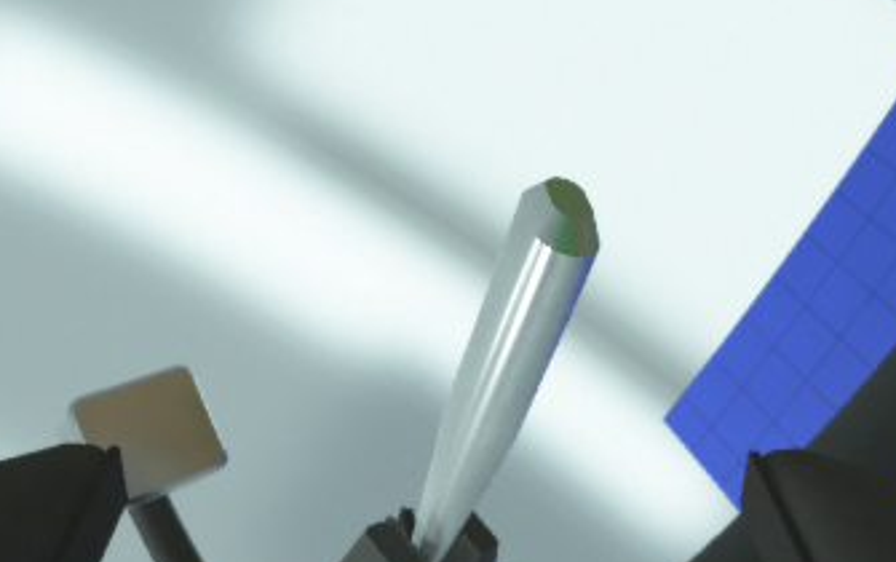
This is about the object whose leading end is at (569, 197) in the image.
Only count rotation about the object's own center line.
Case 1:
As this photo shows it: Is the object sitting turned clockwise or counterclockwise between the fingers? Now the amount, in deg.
clockwise, 27 degrees
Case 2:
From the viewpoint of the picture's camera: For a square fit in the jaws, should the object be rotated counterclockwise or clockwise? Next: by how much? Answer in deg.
counterclockwise, 27 degrees
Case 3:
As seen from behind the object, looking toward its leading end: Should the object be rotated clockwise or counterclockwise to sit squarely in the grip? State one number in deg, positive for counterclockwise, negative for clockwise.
-27
